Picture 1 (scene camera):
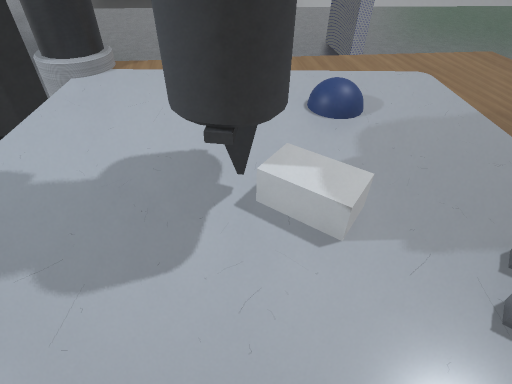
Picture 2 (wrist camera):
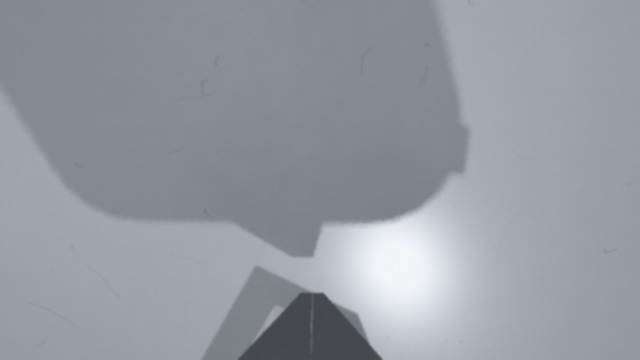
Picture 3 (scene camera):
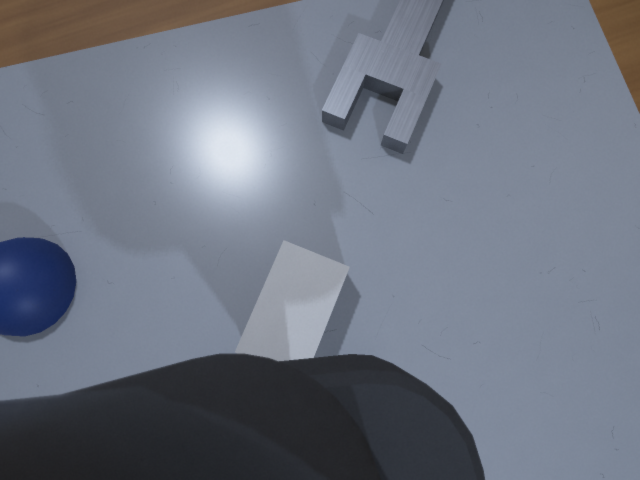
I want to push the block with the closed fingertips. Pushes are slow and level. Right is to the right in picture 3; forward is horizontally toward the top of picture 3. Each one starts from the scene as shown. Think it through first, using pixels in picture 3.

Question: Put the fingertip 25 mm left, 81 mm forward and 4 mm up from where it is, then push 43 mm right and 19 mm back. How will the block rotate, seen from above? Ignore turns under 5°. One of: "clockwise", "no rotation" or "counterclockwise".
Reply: Center of mass: [295, 309]
Path: [240, 249] to [319, 284]
Looking along the push, its line passes 17 mm left of the center of mass.
Pushing on the left turns it clockwise.
Answer: clockwise

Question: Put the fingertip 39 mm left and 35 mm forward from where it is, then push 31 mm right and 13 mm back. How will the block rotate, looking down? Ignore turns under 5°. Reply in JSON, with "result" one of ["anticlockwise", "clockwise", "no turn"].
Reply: Center of mass: [295, 309]
Path: [212, 335] to [269, 360]
Looking along the push, its line passes 30 mm right of the center of mass.
Pushing on the right turns it counterclockwise.
Answer: {"result": "anticlockwise"}

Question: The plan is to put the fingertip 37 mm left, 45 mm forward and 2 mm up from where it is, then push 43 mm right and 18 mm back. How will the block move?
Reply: Center of mass: [295, 309]
Path: [215, 316] to [295, 350]
Looking along the push, its line passes 20 mm right of the center of mass.
Pushing on the right turns it counterclockwise.
Answer: It slides, and turns counterclockwise by about 45° (seen from above).
